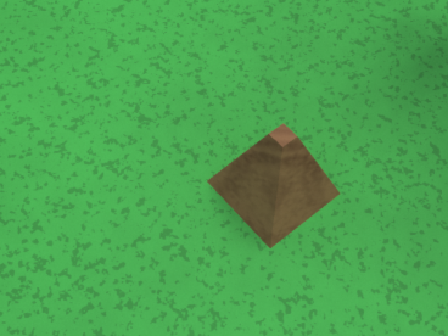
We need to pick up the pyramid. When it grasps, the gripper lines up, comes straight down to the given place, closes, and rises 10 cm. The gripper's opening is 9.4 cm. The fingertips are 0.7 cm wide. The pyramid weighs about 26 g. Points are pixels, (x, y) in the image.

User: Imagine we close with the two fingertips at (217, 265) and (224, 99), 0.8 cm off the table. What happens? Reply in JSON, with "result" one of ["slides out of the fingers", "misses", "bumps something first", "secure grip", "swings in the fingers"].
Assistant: {"result": "slides out of the fingers"}
